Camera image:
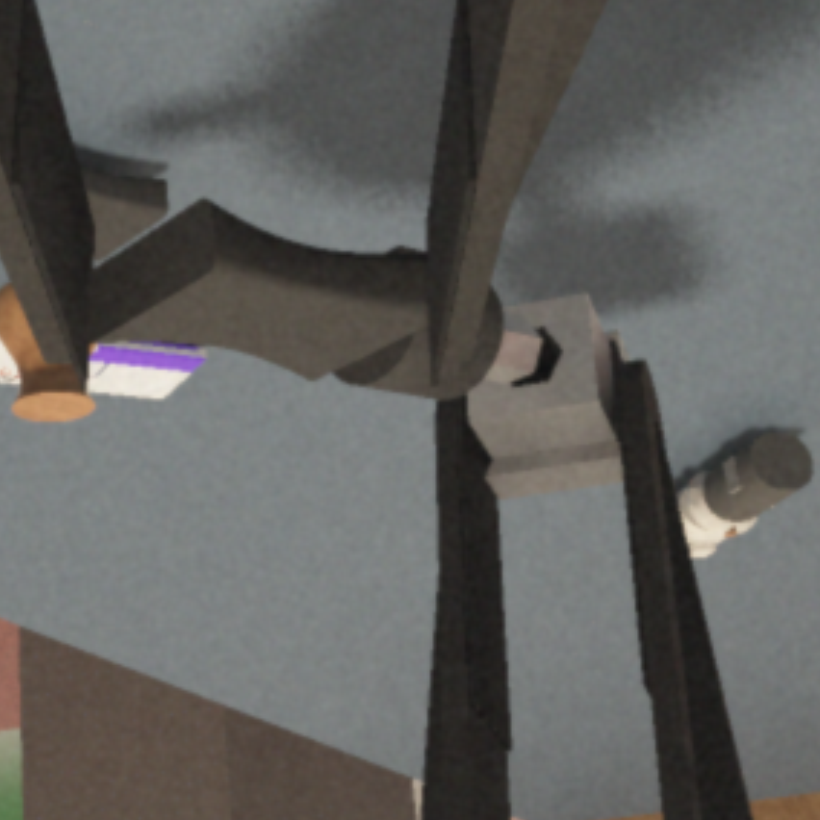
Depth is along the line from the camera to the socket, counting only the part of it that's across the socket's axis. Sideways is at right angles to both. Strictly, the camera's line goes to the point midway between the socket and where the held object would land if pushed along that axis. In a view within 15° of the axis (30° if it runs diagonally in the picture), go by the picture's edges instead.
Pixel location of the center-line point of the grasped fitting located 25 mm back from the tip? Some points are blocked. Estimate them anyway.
(357, 317)
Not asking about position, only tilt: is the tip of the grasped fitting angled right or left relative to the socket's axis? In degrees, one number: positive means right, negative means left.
32.5
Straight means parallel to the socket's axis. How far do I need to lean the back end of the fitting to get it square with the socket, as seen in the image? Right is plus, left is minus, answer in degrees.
32.5°
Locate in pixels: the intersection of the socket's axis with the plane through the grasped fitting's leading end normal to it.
(516, 334)
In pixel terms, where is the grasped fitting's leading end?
(517, 350)
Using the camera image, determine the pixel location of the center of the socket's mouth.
(528, 356)
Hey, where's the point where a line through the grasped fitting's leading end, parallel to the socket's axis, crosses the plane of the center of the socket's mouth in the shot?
(529, 372)
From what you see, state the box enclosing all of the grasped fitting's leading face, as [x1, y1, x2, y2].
[495, 319, 541, 380]
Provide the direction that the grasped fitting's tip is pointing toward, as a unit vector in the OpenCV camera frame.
[0.77, 0.13, 0.63]
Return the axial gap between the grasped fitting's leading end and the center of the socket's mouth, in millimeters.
6
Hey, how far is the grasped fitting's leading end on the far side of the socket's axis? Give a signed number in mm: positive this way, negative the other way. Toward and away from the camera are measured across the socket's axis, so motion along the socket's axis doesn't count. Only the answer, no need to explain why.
-2
